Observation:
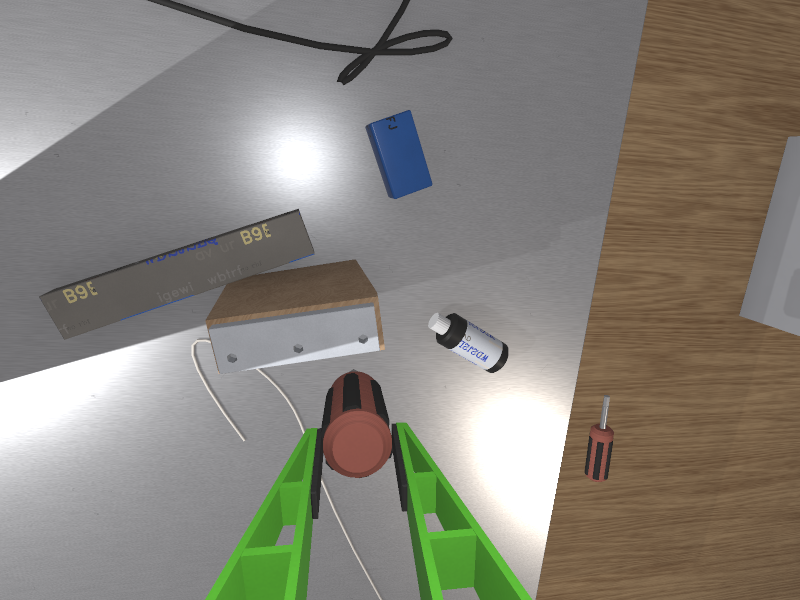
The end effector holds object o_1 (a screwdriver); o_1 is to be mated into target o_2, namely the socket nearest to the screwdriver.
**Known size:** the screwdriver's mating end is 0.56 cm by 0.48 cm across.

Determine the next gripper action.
Tilt the screwdriver's back end 11.6° farther from the camera, pivoting on its tip. Roll it 6.1° counterclockwise, as seen from its back end. Move the screwdriver 6.0 mm right and 4.3 mm closer to the camera. Then guide it straight in.
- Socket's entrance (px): [363, 339]
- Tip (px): [353, 374]
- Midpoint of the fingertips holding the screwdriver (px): [357, 436]
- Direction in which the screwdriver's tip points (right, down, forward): [-0.11, -0.09, 0.99]
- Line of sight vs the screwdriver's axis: 14.0°
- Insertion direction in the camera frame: [-0.11, -0.28, 0.95]
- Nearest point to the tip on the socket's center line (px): [365, 365]
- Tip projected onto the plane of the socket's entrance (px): [352, 346]
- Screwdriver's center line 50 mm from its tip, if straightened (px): [355, 431]
